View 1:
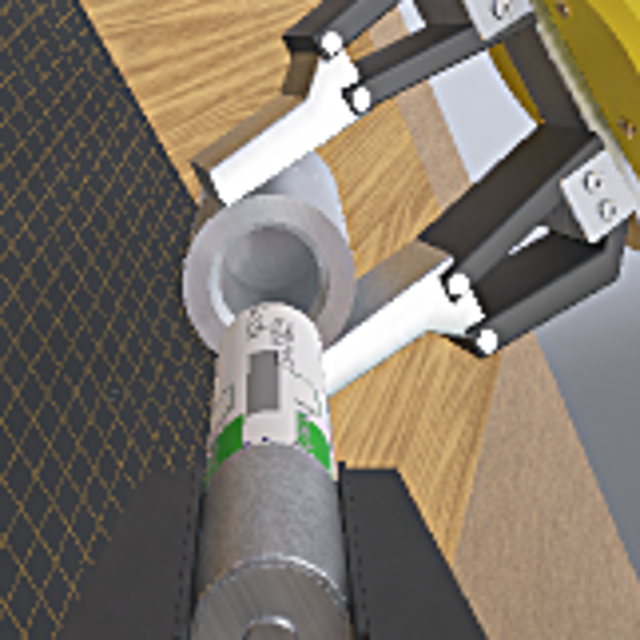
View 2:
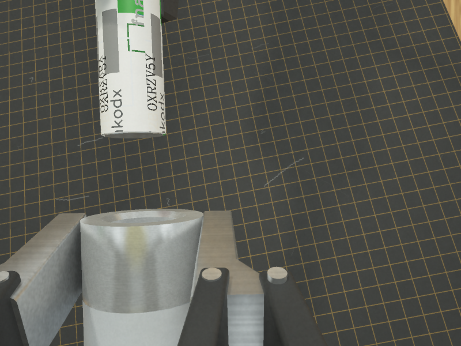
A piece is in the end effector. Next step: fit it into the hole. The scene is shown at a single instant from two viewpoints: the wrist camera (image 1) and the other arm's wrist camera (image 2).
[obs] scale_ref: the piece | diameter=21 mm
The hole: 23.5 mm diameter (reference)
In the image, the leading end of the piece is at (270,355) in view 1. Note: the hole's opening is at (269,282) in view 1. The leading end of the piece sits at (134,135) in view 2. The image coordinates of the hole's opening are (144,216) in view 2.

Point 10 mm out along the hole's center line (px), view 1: (269,301)
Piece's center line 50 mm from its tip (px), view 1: (271,530)
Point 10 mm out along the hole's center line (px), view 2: (143,186)
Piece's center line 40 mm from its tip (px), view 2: (129,15)
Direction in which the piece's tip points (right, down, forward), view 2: [0.04, 1.00, 0.01]
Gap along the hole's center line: 27 mm
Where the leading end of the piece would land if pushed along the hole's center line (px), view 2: (136,215)
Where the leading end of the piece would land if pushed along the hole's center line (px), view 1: (270,297)
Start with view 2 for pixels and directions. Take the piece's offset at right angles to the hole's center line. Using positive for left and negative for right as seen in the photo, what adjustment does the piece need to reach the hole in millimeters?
-3 mm
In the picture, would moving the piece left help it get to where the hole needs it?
No
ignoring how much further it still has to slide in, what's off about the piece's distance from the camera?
it's too far
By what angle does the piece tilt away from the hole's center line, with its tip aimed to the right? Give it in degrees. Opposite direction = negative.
0.9
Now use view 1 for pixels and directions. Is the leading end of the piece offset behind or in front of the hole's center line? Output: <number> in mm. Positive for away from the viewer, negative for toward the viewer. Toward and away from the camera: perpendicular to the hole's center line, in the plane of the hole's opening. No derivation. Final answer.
3
